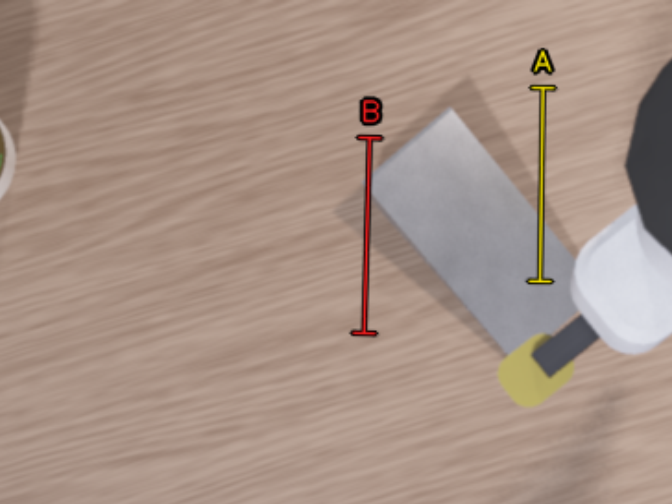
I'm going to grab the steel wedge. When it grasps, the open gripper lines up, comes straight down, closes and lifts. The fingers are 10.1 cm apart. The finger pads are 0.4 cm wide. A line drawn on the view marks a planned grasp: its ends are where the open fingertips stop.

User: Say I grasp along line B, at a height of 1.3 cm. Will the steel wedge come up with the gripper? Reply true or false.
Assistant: false
